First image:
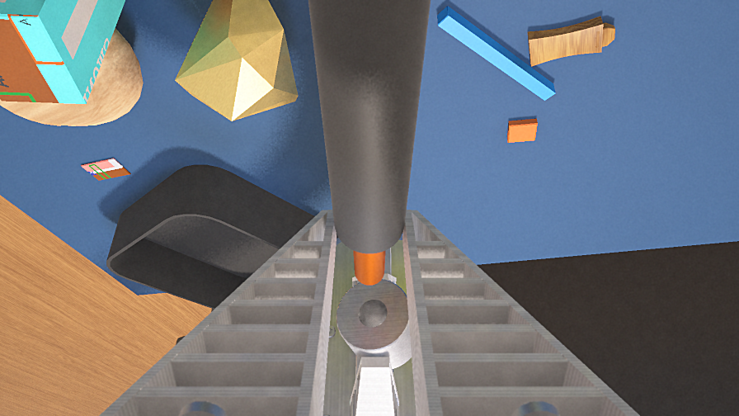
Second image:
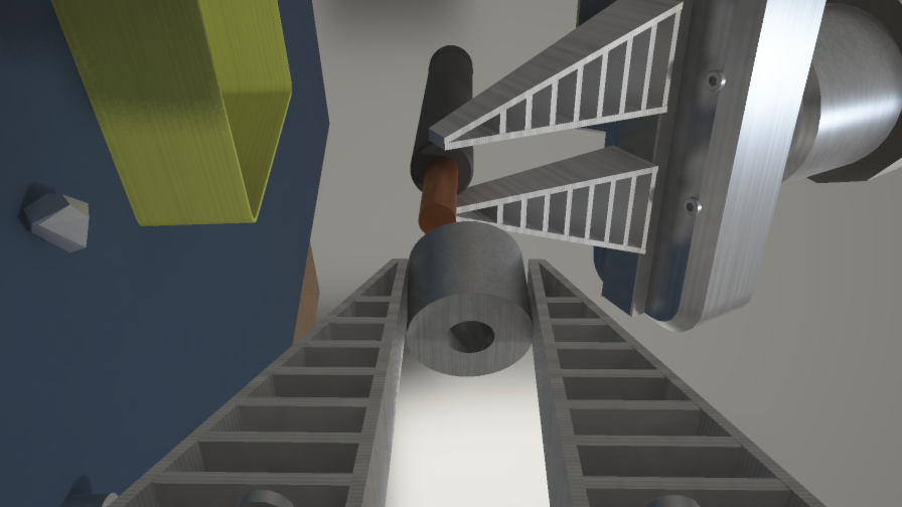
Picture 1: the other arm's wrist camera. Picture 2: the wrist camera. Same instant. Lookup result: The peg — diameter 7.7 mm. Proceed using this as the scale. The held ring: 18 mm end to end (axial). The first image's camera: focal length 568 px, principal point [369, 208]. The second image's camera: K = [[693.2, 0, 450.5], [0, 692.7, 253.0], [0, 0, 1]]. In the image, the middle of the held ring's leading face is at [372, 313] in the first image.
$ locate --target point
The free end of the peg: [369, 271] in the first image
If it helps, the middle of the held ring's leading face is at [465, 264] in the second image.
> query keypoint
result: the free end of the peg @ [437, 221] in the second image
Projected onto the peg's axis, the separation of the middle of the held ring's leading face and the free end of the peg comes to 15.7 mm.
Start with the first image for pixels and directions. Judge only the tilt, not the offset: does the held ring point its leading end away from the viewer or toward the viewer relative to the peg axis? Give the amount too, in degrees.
away, 3 degrees
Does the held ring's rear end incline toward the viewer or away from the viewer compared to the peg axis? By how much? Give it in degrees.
toward, 3 degrees
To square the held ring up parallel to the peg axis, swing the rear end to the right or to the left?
left
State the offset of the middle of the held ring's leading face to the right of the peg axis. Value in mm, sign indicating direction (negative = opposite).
1.0
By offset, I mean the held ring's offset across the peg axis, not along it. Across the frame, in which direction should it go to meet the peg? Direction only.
left
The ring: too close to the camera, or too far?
Too close
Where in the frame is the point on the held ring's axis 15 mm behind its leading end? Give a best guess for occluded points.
[383, 331]
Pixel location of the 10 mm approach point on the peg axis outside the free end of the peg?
[369, 285]
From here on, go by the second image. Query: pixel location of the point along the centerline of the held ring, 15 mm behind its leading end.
[469, 324]
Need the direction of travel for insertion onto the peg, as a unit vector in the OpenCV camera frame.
[0.02, -0.49, 0.87]
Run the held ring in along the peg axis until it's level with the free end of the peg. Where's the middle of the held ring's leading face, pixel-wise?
[465, 225]
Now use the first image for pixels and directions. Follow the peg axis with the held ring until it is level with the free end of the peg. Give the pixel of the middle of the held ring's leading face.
[373, 292]
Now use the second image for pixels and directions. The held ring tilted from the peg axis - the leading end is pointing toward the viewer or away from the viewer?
toward
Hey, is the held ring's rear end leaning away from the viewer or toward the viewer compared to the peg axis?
away
